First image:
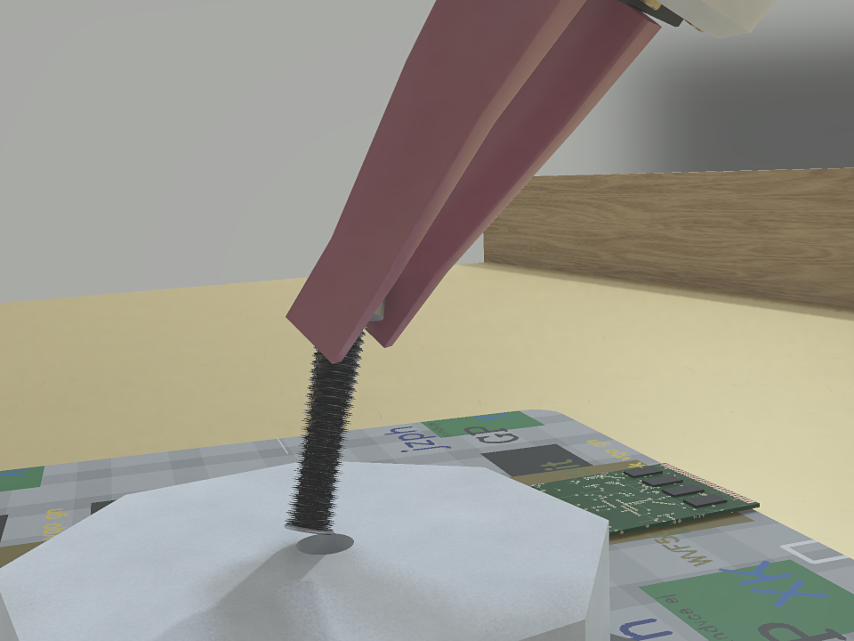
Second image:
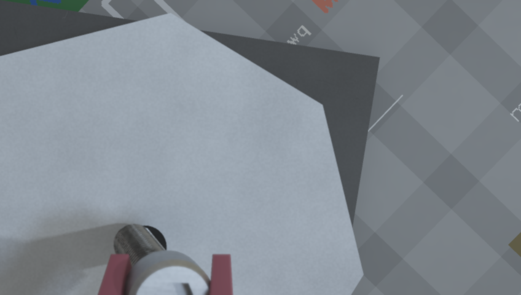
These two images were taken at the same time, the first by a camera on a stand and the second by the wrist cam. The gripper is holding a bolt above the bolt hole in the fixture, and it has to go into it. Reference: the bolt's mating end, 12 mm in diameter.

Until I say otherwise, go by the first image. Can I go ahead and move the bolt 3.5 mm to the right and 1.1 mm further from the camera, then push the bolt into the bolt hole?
Not yet. Swing the bolt's rear end 13° to the left and 16° nearer to the camera, pivoting on its tip. Then make that move, and slide it straight in.
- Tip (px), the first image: [308, 531]
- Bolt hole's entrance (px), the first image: [325, 543]
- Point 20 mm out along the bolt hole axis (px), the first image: [320, 459]
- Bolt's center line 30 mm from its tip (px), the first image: [329, 401]
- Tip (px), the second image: [132, 242]
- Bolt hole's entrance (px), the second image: [145, 246]
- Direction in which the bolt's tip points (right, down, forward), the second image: [-0.34, -0.07, 0.94]
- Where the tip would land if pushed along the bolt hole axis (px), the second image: [135, 239]
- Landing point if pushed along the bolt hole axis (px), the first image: [309, 546]
